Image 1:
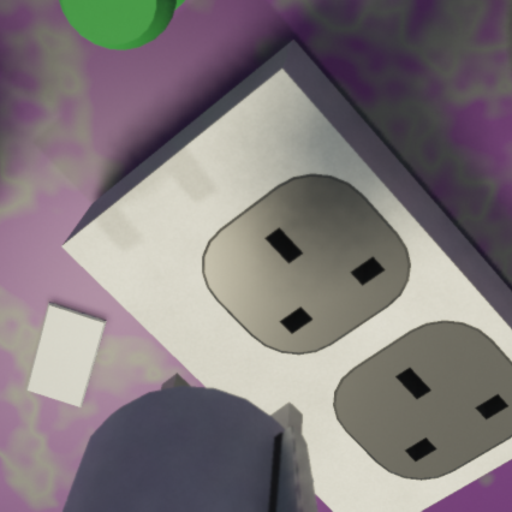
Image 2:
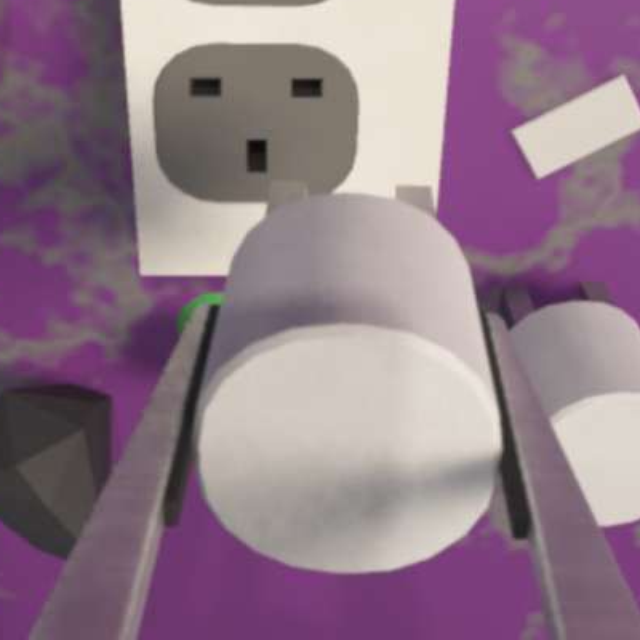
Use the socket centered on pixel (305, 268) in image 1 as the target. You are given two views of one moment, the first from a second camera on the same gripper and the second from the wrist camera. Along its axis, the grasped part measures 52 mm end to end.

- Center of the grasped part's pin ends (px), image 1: [210, 414]
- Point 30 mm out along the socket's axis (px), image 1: [291, 342]
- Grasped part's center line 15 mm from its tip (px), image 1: [200, 466]
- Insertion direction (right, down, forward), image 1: [0.07, -0.38, 0.92]
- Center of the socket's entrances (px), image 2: [256, 126]
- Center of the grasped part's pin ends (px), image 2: [349, 237]
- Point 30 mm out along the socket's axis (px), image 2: [251, 198]
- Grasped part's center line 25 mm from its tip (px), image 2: [348, 325]
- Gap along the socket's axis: 40.5 mm
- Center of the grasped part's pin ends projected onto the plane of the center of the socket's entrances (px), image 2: [337, 133]
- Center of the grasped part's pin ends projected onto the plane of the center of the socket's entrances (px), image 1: [242, 303]
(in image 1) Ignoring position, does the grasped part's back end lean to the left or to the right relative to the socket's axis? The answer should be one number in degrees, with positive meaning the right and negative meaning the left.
4
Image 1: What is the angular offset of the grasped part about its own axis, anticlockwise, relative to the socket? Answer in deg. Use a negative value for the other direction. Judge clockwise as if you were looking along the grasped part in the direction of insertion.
0
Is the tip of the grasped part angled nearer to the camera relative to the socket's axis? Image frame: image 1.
No
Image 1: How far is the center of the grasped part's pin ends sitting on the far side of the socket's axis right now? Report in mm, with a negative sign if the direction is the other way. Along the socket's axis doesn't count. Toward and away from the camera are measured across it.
13.5
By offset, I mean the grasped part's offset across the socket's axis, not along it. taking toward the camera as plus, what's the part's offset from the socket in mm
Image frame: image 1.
-13.5 mm
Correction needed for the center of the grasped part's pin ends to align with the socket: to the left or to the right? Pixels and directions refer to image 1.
Right
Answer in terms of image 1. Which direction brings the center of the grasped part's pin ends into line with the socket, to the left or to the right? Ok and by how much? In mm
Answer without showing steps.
12.3 mm right
